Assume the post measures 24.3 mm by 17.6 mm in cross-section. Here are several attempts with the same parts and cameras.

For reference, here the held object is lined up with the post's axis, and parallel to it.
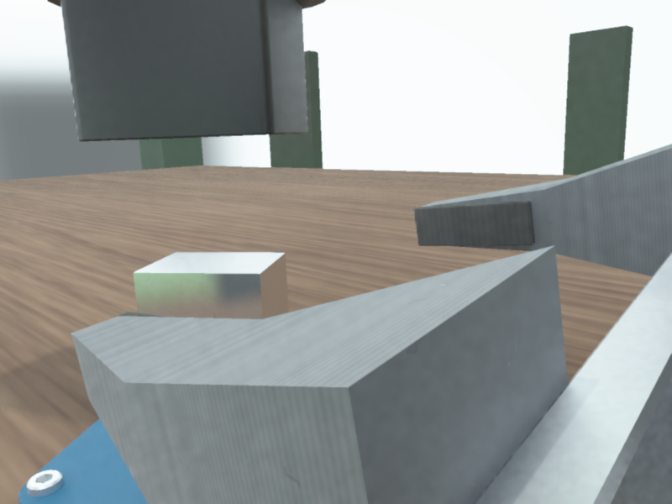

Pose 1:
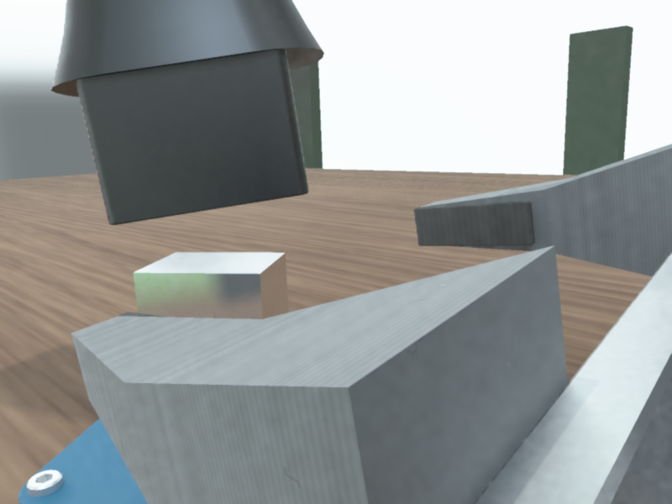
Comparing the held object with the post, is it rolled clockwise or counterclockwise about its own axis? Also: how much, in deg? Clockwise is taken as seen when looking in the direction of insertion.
counterclockwise, 14°

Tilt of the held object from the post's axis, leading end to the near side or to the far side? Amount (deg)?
near side, 2°

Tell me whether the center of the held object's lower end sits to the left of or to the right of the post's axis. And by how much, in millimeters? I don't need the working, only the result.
right, 2.0 mm

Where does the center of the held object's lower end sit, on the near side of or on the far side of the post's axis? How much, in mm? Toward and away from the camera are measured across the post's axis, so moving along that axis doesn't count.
far side, 0.9 mm

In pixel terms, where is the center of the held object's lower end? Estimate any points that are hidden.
[219, 202]

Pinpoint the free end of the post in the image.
[213, 262]

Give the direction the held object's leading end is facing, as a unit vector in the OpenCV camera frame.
[0.15, 0.97, 0.19]

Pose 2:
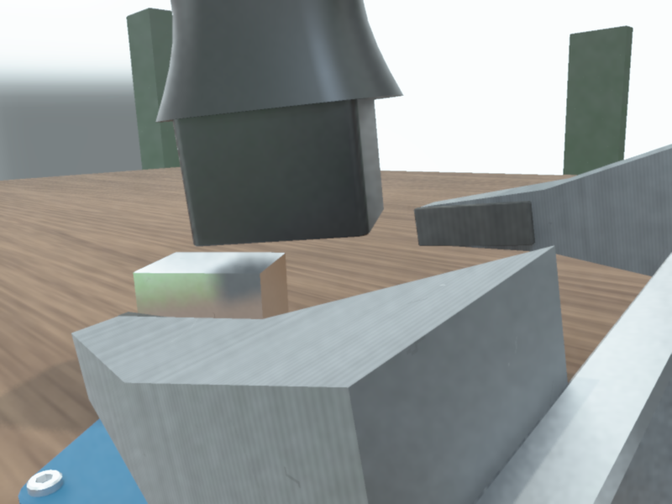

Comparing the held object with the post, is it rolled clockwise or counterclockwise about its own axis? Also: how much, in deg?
clockwise, 1°

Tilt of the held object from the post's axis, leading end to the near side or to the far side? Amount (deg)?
far side, 1°

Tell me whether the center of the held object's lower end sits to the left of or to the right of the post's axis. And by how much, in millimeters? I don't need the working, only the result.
right, 16.8 mm

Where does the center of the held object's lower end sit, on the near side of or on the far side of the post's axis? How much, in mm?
far side, 6.5 mm

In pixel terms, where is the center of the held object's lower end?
[295, 226]

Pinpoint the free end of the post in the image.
[213, 262]

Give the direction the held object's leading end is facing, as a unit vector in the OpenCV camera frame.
[0.10, 0.97, 0.24]

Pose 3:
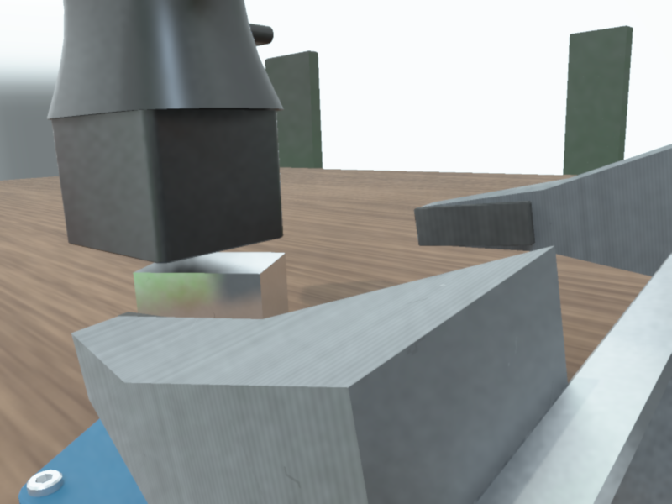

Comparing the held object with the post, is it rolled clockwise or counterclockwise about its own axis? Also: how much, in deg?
clockwise, 31°

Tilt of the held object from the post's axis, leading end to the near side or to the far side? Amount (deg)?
0°

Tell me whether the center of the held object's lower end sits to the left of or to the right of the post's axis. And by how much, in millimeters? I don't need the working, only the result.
left, 6.9 mm

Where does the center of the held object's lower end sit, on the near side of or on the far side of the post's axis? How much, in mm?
far side, 3.4 mm

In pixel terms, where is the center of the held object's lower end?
[175, 240]

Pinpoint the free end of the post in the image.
[213, 262]

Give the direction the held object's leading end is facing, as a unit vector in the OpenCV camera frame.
[0.04, 0.98, 0.21]

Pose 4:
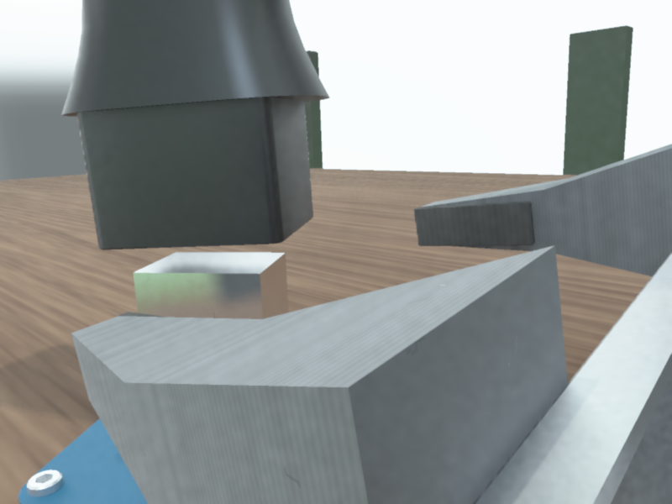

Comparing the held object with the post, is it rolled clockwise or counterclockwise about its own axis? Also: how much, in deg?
0°

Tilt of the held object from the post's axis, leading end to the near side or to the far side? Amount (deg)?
0°

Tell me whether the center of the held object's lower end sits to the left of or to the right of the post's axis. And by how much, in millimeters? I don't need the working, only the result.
right, 0.8 mm

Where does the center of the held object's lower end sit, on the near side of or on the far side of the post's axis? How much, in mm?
far side, 1.9 mm

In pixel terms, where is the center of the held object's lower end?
[215, 232]

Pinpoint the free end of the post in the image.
[213, 262]

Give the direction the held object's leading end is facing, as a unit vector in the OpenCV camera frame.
[0.07, 0.97, 0.22]

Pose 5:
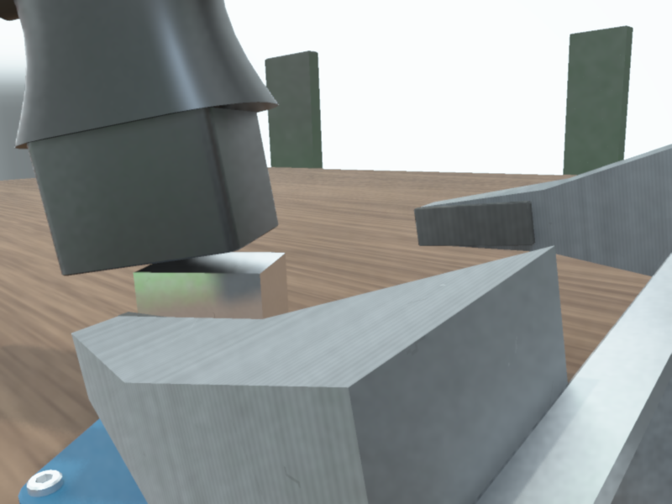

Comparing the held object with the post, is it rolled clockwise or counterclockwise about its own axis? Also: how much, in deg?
0°

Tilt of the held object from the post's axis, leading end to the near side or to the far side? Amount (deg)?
near side, 3°

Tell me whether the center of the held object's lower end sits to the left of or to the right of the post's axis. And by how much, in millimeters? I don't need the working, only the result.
left, 6.3 mm

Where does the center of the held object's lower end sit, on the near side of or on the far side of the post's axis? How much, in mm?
far side, 3.5 mm

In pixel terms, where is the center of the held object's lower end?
[179, 248]

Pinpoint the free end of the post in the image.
[213, 262]

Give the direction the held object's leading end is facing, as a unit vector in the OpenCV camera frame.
[0.17, 0.97, 0.18]

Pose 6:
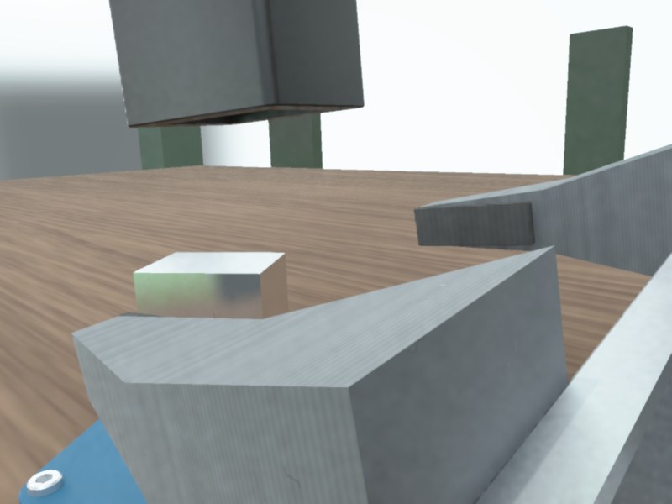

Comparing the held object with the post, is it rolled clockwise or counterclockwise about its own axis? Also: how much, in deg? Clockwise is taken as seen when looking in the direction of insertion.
clockwise, 23°

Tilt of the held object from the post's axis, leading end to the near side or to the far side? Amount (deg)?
near side, 2°

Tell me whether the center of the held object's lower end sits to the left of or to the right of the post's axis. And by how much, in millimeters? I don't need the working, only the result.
right, 8.4 mm

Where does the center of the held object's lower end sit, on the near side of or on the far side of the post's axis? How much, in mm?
near side, 3.9 mm

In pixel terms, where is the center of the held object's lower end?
[248, 117]

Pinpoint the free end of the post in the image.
[213, 262]

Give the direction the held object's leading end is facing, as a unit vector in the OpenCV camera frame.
[0.09, 0.98, 0.18]
